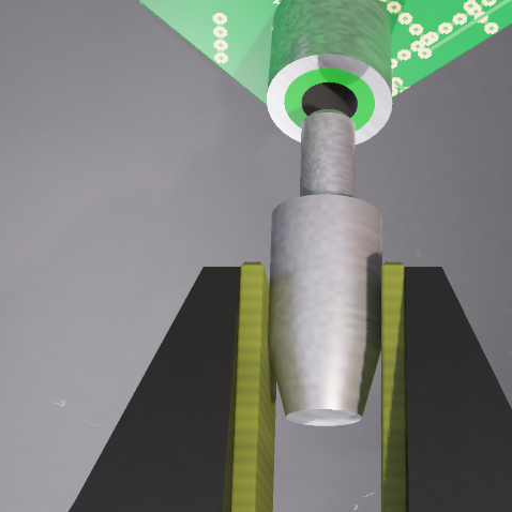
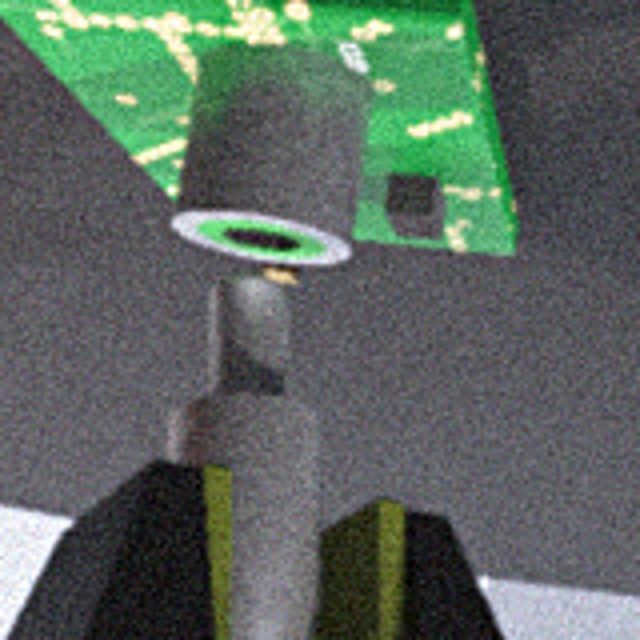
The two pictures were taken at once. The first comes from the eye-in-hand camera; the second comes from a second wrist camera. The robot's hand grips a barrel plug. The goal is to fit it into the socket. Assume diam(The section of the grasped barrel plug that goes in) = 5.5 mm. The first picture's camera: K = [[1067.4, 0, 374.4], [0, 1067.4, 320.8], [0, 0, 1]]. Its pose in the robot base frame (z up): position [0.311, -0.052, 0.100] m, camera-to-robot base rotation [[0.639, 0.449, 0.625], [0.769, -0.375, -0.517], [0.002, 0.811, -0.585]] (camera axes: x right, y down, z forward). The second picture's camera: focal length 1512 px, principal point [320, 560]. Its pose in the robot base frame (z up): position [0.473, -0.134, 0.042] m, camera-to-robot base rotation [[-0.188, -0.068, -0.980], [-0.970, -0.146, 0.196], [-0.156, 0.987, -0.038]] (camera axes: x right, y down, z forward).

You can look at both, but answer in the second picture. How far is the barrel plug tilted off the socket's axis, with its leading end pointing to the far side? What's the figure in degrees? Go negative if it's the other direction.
16

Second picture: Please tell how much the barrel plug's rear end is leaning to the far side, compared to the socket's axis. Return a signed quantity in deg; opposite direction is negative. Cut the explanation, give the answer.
-16

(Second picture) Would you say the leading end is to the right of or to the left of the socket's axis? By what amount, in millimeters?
0.4 mm left

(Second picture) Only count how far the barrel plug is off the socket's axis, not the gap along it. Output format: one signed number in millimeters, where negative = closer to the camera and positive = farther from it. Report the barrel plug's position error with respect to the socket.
1.0

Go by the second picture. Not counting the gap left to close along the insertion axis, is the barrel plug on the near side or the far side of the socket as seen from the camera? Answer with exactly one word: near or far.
far
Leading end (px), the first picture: [328, 118]
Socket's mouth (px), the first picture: [329, 103]
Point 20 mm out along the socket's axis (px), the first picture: [324, 250]
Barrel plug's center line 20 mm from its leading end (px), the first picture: [325, 303]
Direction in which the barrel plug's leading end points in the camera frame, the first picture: [0.00, -0.95, 0.31]
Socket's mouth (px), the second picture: [261, 239]
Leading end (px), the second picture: [248, 285]
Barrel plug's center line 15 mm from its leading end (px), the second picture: [245, 476]
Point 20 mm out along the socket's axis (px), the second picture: [218, 509]
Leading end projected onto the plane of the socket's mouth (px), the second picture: [255, 241]
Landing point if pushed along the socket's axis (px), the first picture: [329, 95]

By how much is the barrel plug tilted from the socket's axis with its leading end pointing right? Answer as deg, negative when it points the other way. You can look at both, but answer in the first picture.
-1
